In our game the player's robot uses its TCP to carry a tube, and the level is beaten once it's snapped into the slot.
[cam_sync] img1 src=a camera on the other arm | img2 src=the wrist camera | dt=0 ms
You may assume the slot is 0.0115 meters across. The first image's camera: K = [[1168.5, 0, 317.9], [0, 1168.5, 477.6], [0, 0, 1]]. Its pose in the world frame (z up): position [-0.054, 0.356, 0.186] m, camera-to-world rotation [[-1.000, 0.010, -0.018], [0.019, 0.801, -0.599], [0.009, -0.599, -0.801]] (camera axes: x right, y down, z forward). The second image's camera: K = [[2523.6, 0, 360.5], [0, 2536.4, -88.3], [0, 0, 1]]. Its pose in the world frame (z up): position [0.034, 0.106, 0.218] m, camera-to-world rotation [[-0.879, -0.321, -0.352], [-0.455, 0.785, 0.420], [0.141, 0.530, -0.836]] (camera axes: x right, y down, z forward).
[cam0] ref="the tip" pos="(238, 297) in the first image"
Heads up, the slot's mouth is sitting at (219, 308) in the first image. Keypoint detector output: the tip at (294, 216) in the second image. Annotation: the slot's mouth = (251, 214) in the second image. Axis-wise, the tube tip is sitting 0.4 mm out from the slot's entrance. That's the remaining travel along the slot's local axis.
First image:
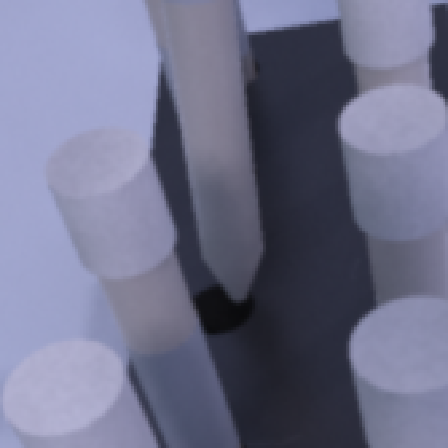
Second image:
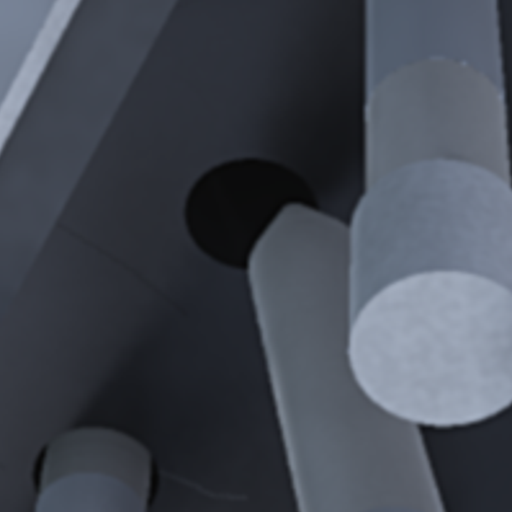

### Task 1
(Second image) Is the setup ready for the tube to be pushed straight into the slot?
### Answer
Not yet. Swing the tube's rear end 8 degrees left and 7 degrees away from the camera, pivoting on its tip. Move the tube 3.6 mm left. Then guide it straight in.
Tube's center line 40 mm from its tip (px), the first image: (205, 57)
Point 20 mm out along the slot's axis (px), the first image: (189, 213)
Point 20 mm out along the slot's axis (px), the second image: (240, 362)
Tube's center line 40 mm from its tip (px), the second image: (365, 488)
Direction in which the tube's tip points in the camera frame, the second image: [-0.15, -0.37, 0.92]
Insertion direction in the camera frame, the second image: [0.01, -0.47, 0.88]
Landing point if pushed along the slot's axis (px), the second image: (294, 213)
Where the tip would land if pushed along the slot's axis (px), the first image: (239, 298)
